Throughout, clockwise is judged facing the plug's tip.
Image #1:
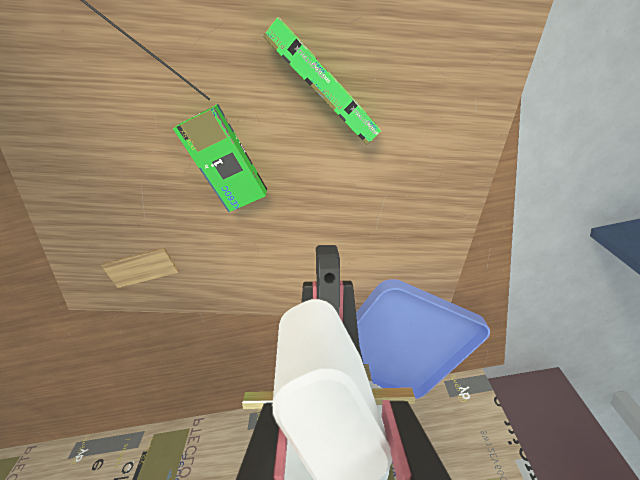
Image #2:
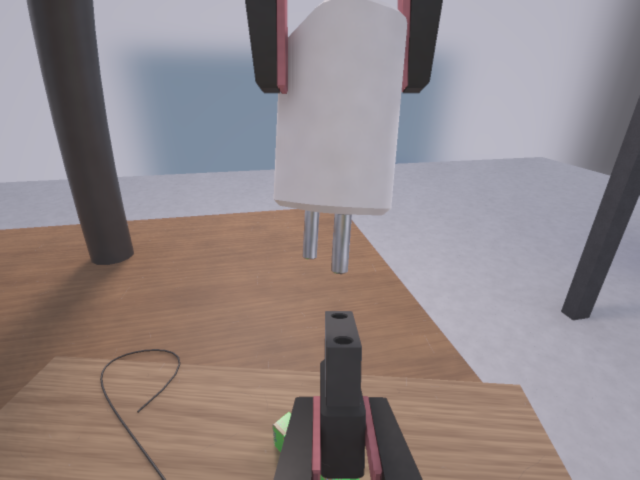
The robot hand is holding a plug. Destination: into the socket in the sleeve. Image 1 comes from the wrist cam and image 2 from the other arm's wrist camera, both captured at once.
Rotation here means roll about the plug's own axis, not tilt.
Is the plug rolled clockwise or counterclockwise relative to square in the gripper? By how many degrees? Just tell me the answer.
27 degrees clockwise
